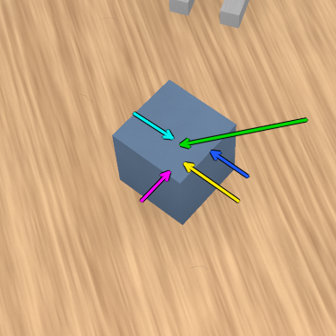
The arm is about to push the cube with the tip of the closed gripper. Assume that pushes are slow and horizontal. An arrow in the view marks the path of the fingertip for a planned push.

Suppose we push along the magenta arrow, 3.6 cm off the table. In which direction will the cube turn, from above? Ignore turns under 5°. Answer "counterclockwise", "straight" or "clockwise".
counterclockwise
